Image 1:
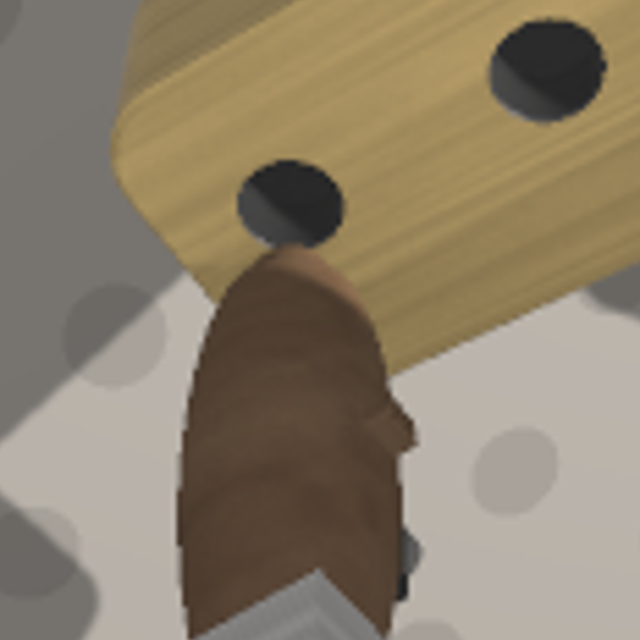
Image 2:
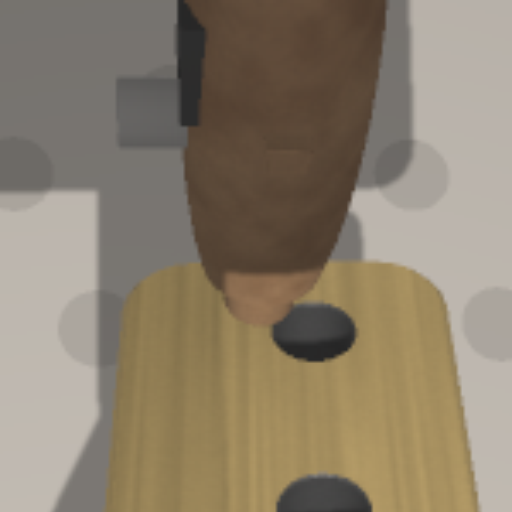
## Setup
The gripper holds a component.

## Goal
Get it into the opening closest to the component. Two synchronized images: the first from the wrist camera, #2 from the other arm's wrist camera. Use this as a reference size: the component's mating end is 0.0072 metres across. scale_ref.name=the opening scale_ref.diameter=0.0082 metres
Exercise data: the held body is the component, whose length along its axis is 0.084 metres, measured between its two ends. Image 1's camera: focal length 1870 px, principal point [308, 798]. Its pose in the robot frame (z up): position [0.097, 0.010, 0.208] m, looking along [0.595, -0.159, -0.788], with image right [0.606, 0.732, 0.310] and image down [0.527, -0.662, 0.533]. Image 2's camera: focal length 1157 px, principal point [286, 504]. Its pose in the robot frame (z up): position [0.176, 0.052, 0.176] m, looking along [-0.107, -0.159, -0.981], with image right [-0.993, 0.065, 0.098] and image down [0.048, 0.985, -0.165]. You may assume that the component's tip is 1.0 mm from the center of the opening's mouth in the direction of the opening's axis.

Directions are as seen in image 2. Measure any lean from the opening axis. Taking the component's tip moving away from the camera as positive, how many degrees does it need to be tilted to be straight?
-6°
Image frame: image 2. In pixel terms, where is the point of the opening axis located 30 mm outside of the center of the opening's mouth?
[324, 61]
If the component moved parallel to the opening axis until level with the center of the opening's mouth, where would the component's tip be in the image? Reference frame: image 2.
[258, 307]
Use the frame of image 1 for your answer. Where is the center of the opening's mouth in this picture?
[290, 207]
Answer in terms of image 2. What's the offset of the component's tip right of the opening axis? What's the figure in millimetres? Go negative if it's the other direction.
-5.7
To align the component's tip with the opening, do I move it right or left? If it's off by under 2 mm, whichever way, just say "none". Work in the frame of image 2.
Right
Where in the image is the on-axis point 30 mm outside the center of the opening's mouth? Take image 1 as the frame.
[269, 470]
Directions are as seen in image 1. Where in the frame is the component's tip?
[291, 282]
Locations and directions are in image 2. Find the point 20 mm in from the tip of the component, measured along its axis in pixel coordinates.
[272, 146]
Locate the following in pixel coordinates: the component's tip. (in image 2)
[258, 300]
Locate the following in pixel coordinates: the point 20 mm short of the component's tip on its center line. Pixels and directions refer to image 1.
[290, 427]
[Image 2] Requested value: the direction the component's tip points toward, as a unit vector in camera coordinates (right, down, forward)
[-0.08, 0.53, 0.85]
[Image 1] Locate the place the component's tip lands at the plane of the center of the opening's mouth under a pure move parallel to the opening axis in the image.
[292, 274]
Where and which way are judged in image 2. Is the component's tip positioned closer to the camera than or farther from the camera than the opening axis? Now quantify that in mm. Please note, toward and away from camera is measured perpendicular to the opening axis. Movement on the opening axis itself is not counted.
3.3 mm farther
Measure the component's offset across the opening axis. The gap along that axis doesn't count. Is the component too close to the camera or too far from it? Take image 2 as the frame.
Too far
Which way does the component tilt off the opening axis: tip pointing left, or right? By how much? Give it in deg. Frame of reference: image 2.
4° left
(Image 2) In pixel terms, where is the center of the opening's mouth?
[313, 331]
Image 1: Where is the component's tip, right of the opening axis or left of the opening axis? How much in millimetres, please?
0.6 mm right
